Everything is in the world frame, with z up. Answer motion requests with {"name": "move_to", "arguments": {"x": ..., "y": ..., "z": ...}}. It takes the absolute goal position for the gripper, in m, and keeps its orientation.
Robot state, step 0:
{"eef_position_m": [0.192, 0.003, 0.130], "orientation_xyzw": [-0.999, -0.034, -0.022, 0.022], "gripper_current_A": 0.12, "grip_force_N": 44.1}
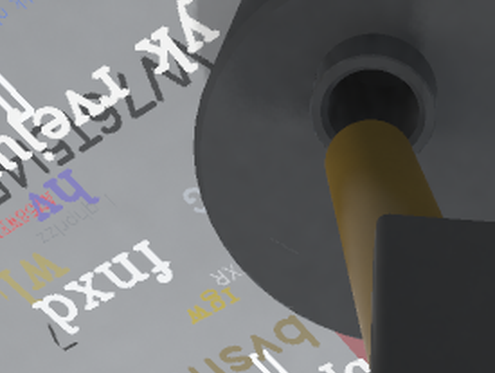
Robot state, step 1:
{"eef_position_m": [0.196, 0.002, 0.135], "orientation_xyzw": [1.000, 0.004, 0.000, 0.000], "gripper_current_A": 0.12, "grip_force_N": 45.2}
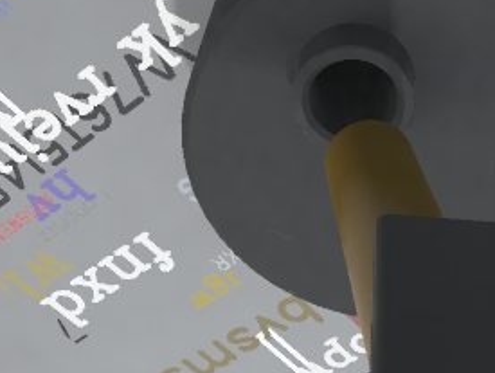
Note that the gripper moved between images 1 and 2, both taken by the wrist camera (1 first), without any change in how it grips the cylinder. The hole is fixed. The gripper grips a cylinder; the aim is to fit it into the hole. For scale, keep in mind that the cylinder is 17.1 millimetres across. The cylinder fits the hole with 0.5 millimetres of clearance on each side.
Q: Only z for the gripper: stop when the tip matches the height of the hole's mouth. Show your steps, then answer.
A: Now at [0.196, 0.002, 0.135]
Move by [0.000, 0.000, -0.014]
x: 0.196 + 0.000 = 0.196
y: 0.002 + 0.000 = 0.002
z: 0.135 - 0.014 = 0.121
So: {"name": "move_to", "arguments": {"x": 0.196, "y": 0.002, "z": 0.121}}
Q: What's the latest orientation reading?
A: [1.000, 0.004, 0.000, 0.000]
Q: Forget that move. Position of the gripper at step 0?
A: [0.192, 0.003, 0.130]
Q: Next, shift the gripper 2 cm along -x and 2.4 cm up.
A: {"name": "move_to", "arguments": {"x": 0.176, "y": 0.002, "z": 0.159}}
